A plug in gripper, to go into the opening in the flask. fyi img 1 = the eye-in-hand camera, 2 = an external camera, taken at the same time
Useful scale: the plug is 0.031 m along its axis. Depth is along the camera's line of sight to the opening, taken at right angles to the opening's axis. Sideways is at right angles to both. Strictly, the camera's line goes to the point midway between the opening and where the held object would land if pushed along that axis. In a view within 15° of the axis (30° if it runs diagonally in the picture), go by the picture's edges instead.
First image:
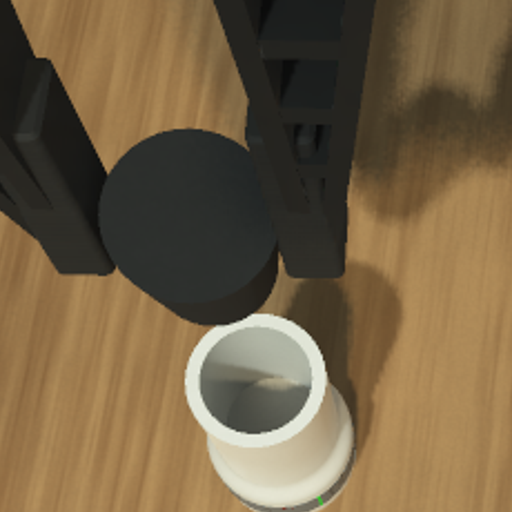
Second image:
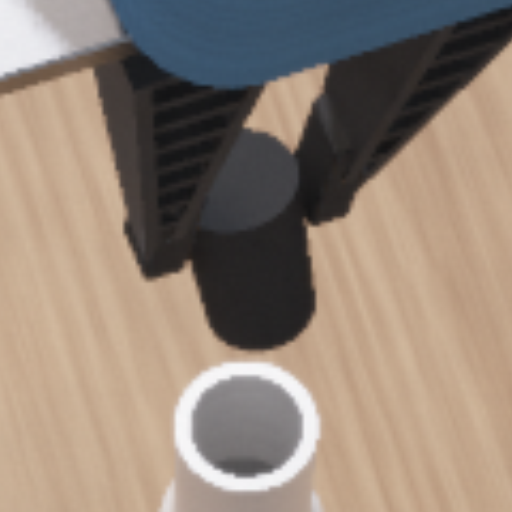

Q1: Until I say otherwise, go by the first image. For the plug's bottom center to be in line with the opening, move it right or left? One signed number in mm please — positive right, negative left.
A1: -1.1
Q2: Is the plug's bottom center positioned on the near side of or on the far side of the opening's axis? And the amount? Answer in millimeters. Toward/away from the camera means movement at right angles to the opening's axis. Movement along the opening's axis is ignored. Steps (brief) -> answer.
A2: The first image: bottom at [213, 262], opening at [255, 379]
The second image: bottom at [260, 306], opening at [246, 425]
Let g be the gap along the axis, d the offset away from the first image's camera, and s the offset to the right in the first image
s ≈ 1.1 mm
In the first image it looks 16.1 mm out along the axis: 0.3 g + 0.95 d - 0.01 s = 16.1
In the second image it looks 18.0 mm out along the axis: 0.44 g - 0.57 d - 0.7 s = 18.0
Solving: g = 45.9 mm, d = 2.5 mm
So: 2.5 mm to the far side
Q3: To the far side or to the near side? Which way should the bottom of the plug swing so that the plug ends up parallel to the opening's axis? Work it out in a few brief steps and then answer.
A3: Bottom at [213, 262]
30 mm back along its center line: [191, 217]
If it were straight, that would be at [171, 163]
The difference has a component of 54.6 px to the near side
At about 8.55 px/mm, that's 54.6 / 8.55 = 6.4 mm
Its top leans asin(6.4 / 30) = 12° that way, so its bottom points to the far side
So: Near side
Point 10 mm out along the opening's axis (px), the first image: [248, 362]
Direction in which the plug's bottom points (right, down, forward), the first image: [-0.15, 0.06, 0.99]
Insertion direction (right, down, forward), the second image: [-0.04, 0.47, 0.88]
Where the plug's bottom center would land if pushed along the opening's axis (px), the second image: [253, 440]
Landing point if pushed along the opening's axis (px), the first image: [256, 363]
